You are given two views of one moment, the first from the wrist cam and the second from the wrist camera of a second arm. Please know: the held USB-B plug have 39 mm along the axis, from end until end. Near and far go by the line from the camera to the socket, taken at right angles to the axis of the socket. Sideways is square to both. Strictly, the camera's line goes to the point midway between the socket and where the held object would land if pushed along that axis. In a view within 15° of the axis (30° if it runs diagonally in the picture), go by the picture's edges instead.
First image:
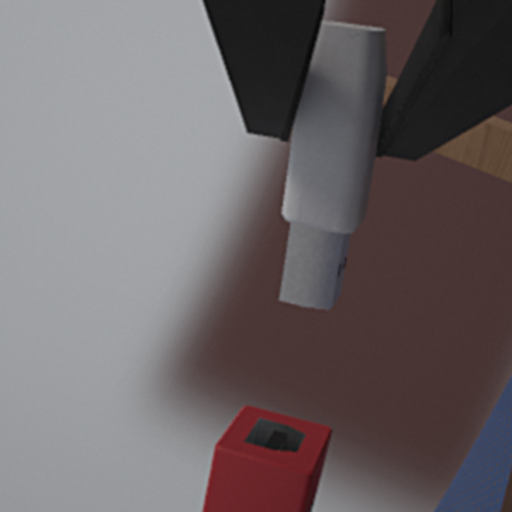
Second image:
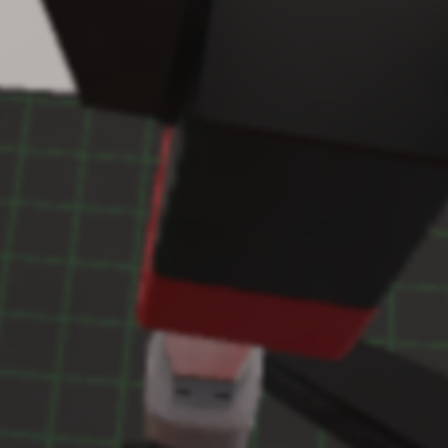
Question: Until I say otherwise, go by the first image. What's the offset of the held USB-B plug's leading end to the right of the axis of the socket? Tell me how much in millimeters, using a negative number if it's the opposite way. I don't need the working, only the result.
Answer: 0.8
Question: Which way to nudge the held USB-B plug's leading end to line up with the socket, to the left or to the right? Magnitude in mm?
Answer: left, 0.8 mm
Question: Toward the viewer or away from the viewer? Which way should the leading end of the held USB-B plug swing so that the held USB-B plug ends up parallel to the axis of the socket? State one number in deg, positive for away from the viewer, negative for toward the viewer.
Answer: -4
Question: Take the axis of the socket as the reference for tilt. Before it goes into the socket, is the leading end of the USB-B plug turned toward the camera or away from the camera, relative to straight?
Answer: away
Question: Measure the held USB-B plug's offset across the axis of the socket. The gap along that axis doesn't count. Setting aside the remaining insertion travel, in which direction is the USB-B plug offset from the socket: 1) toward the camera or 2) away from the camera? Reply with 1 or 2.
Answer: 2
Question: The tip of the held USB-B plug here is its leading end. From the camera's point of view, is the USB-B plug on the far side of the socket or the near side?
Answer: The far side
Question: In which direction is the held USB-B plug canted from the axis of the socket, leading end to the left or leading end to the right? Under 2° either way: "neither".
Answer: neither
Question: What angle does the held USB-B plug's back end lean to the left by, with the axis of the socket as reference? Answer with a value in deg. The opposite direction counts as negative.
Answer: 1
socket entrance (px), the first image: x=276, y=436
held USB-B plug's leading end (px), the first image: x=311, y=297
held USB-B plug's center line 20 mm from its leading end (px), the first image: x=332, y=163
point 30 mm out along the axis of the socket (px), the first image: x=314, y=252
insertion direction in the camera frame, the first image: [-0.14, 0.98, 0.11]
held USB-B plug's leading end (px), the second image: x=208, y=338
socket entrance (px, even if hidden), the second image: x=253, y=250
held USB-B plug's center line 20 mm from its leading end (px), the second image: x=201, y=391
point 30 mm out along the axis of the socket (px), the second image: x=209, y=352
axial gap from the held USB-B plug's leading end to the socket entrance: 23.1 mm
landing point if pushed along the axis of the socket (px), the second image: x=242, y=257
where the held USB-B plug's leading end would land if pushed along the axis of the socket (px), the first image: x=282, y=435
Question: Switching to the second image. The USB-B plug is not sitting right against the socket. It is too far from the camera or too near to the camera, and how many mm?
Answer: Too near to the camera, by 0.9 mm.
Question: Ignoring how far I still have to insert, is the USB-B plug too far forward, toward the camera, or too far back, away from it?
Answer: It's too far forward.
